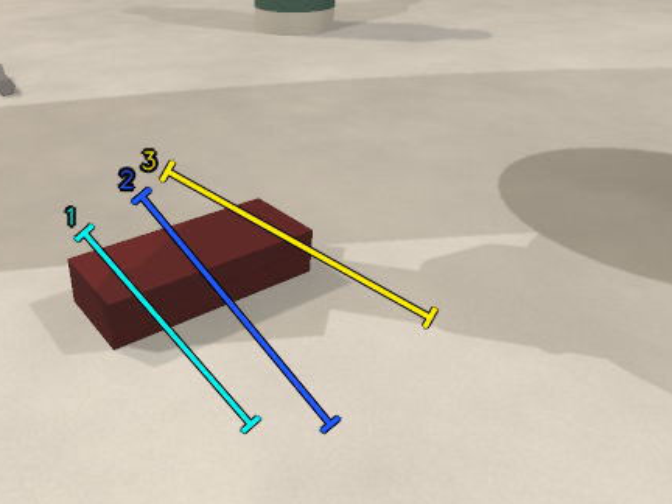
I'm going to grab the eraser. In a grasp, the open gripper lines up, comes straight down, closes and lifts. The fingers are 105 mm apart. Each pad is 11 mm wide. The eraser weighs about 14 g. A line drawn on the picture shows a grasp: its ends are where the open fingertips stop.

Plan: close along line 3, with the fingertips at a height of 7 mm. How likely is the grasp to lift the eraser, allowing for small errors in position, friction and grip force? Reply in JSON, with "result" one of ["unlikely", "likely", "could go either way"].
{"result": "likely"}
